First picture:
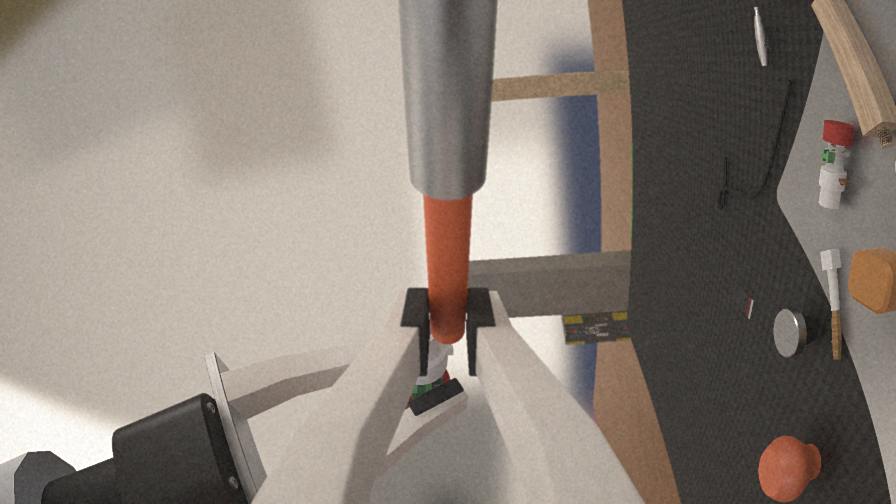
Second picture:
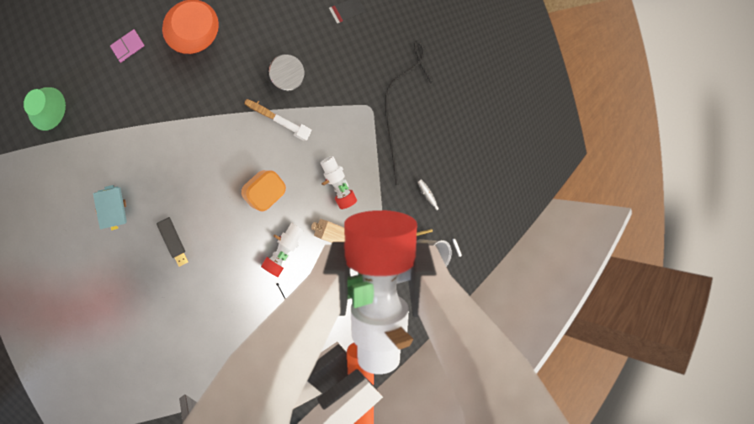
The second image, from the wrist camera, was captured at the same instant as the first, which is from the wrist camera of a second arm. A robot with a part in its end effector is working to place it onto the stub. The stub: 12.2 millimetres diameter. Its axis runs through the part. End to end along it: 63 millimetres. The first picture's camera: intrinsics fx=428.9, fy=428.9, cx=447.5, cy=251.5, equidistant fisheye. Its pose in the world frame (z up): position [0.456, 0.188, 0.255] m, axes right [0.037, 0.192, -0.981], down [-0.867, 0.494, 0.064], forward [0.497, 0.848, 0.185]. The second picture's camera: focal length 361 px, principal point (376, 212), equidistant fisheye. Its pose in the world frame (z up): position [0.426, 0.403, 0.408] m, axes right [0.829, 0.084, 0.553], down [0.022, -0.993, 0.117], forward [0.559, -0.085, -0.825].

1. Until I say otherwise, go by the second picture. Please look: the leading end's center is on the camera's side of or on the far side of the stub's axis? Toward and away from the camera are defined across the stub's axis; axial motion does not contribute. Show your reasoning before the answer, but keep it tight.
The second picture: leading end at (378, 359), stub at (360, 349)
The first picture: leading end at (416, 324), stub at (448, 329)
Let g be the gap along the axis, d the offset away from the second picture's camera, and s the offset to the right in the second picture
s ≈ 8.0 mm
In the second picture it looks -4.7 mm out along the axis: 0.74 g + 0.67 d - 0.02 s = -4.7
In the first picture it looks -11.3 mm across the axis (right is positive): 0.88 d - 0.48 s = -11.3
Solving: g = 1.5 mm, d = -8.5 mm
=> camera's side
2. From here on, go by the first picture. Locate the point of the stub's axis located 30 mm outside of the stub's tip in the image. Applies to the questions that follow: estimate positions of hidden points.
(448, 367)
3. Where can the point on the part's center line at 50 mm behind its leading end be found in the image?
(423, 382)
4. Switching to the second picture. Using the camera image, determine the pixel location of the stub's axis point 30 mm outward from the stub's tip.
(359, 295)
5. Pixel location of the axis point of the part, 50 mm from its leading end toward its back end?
(380, 257)
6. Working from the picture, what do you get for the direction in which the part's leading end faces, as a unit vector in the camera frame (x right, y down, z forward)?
[-0.01, 0.94, 0.35]
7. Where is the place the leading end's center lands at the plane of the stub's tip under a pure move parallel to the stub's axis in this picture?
(378, 362)
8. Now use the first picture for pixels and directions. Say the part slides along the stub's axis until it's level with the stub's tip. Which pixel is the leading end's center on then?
(416, 322)
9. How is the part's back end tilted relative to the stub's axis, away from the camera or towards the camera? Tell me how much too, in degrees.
0 degrees
